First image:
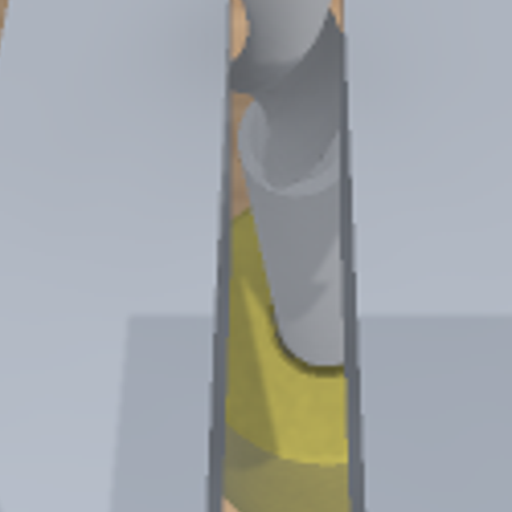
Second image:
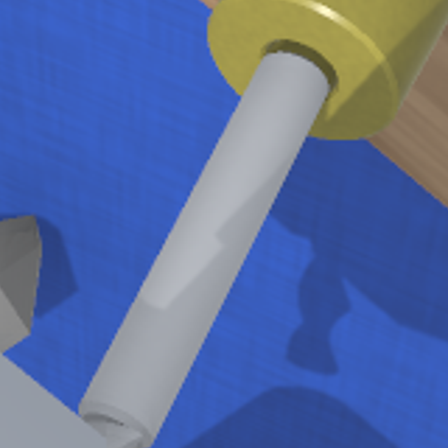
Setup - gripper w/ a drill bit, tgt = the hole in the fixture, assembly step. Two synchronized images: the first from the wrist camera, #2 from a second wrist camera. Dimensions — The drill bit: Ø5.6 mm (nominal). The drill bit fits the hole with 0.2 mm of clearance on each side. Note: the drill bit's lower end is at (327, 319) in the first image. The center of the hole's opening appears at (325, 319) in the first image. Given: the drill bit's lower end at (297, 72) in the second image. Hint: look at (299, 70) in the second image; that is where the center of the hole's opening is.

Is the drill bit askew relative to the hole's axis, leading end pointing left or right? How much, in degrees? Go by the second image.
left, 3°
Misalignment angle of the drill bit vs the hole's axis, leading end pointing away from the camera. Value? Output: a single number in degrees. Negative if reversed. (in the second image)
-1
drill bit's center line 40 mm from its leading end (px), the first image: (287, 84)
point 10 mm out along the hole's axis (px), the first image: (327, 270)
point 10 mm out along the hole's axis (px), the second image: (241, 166)
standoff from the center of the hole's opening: 0.3 mm
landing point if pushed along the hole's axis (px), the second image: (298, 69)
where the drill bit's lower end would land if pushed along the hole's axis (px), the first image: (327, 320)
